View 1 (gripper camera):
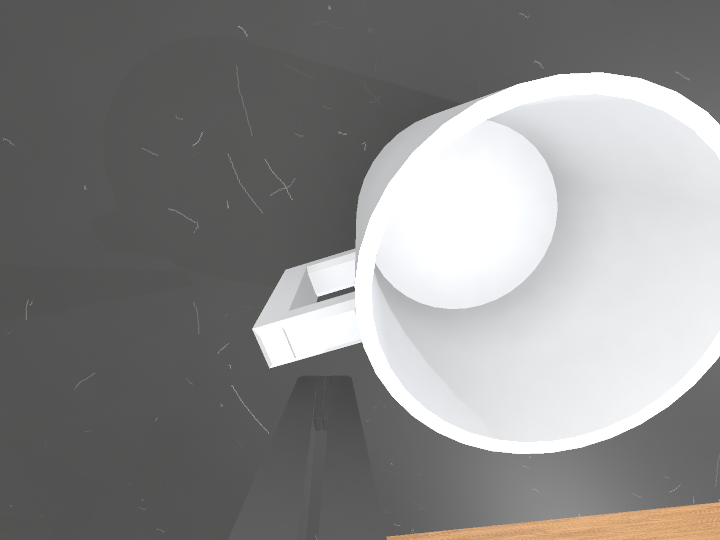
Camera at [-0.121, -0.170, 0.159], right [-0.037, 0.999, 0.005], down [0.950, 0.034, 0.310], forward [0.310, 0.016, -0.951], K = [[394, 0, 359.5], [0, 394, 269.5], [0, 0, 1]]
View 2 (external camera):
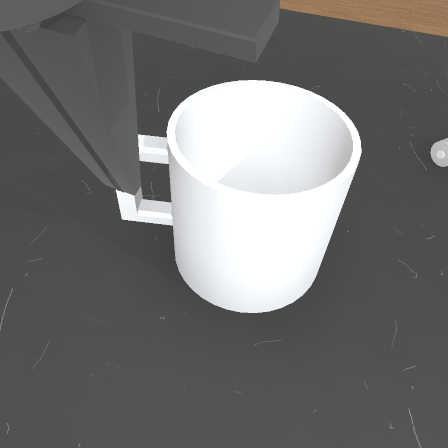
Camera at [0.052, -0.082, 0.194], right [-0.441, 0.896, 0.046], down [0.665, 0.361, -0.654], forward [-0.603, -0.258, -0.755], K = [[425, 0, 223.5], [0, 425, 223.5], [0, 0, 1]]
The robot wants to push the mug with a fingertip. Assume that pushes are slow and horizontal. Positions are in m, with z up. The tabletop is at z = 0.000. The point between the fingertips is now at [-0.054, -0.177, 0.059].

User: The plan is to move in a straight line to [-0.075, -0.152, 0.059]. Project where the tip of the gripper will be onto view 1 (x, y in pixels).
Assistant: [418, 319]

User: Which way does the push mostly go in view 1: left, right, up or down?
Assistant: right

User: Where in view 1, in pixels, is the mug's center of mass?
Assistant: [466, 244]

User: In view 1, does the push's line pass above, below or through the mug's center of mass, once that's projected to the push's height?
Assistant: Through it

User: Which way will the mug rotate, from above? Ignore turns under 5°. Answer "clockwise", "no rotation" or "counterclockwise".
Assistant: no rotation

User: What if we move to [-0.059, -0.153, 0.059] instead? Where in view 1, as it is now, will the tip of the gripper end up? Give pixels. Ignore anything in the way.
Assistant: [408, 366]

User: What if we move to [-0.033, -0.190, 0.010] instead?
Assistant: [305, 355]

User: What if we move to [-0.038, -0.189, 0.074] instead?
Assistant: [278, 462]

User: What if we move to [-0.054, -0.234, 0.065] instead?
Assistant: [116, 387]

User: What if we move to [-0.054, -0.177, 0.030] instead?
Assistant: [331, 334]

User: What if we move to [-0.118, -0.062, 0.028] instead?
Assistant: [693, 163]
